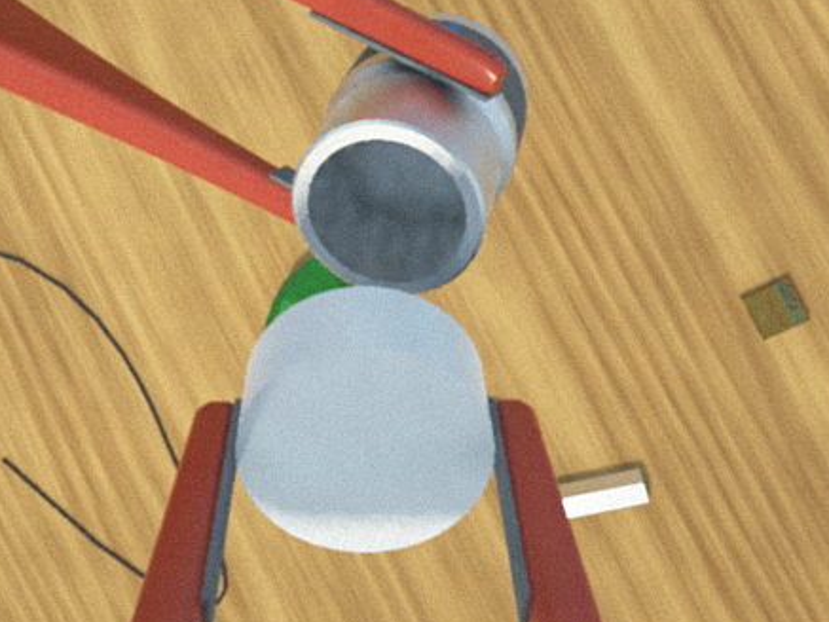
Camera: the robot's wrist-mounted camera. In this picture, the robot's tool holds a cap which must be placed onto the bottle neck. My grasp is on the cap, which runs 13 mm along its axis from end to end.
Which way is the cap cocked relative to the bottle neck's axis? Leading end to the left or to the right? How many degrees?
13 degrees left
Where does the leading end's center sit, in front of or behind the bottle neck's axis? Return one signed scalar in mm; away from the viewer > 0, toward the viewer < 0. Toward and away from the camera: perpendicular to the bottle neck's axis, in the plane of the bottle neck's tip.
19
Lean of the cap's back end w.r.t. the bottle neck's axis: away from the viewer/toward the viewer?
toward
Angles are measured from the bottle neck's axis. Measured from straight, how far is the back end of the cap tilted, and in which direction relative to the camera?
5°, toward the camera
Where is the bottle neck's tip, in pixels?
[385, 212]
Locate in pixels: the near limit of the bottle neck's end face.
[417, 133]
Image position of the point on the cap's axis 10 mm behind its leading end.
[364, 438]
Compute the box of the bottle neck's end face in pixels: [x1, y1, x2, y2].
[294, 125, 480, 294]
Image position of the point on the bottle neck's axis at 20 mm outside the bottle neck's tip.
[346, 295]
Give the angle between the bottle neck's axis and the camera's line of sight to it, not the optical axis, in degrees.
32
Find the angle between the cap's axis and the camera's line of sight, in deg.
38
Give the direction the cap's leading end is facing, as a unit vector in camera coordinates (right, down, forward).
[0.00, -0.40, 0.92]
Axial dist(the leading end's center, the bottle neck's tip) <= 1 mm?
no
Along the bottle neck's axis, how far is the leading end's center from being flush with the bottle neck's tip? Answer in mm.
11 mm
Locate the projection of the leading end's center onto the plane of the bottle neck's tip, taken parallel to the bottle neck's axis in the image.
[384, 335]
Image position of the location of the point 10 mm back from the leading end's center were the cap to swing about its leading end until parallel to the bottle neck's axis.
[344, 437]
